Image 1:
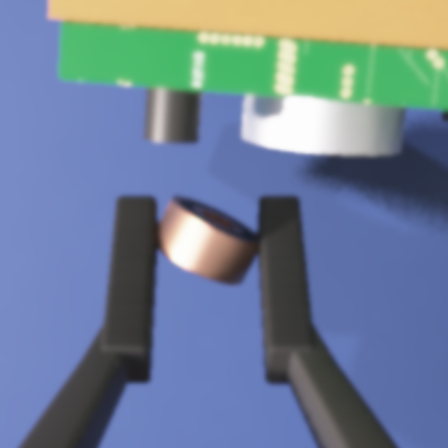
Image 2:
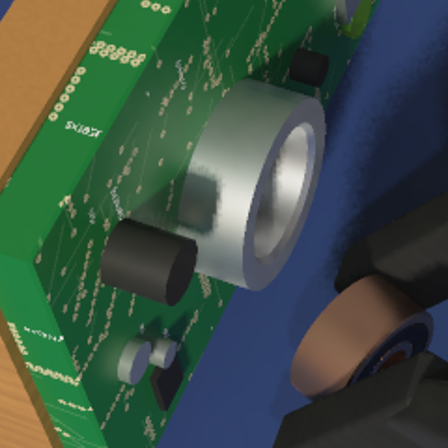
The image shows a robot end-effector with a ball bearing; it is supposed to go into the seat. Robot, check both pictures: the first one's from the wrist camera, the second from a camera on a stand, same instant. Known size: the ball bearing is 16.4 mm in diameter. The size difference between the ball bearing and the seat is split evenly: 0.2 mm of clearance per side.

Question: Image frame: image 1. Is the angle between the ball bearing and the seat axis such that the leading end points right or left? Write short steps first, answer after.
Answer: Leading end at (218, 219)
10 mm back along its center line: (190, 273)
If it were straight, that would be at (213, 279)
The difference has a component of 22.7 px left
At about 6.14 px/mm, that's 22.7 / 6.14 = 3.7 mm
Its rear end leans asin(3.7 / 10) = 22° that way, so its leading end points right
Answer: Right
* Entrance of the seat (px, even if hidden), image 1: (320, 143)
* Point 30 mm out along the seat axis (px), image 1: (301, 325)
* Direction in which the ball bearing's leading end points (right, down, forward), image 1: [0.44, -0.88, -0.18]
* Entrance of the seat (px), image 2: (285, 194)
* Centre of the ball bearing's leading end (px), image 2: (339, 332)
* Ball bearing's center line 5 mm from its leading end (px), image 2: (370, 358)
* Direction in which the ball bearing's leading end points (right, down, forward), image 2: [-0.73, -0.53, 0.43]
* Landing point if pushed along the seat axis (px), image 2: (234, 297)
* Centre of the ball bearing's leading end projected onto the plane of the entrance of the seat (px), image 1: (224, 135)

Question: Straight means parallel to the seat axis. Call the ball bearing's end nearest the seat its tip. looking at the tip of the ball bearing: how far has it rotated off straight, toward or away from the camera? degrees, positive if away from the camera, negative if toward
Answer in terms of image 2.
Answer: +10°

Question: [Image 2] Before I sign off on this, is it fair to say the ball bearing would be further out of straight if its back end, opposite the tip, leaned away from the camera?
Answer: No
